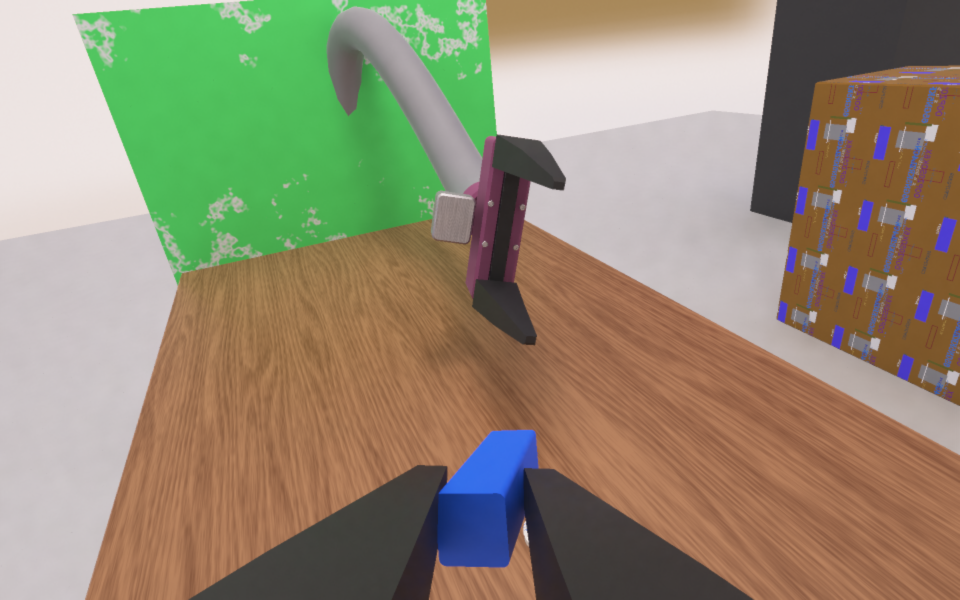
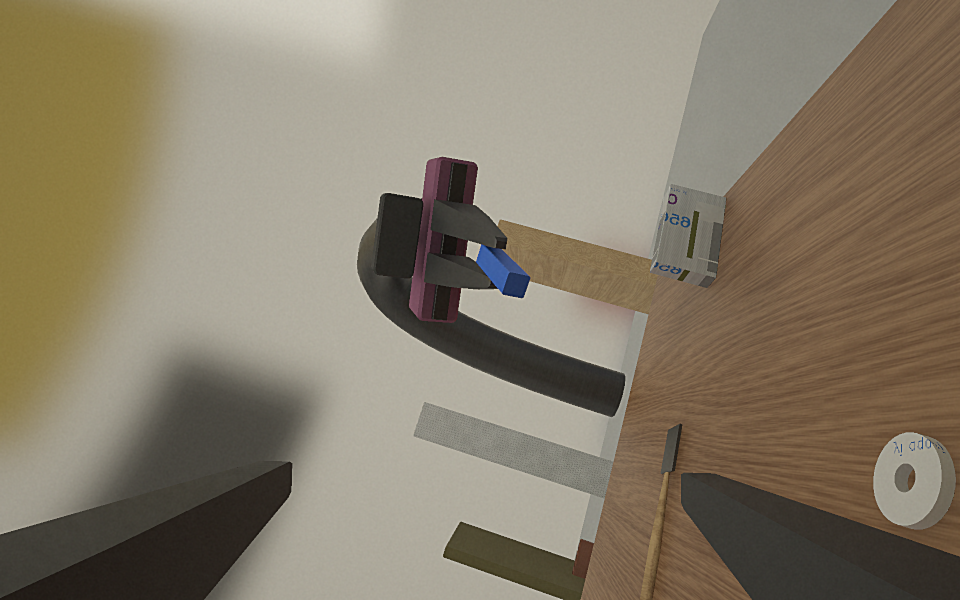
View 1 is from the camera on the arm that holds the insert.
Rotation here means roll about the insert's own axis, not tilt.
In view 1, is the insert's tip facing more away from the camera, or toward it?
Away
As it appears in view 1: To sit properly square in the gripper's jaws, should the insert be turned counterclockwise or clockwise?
Clockwise
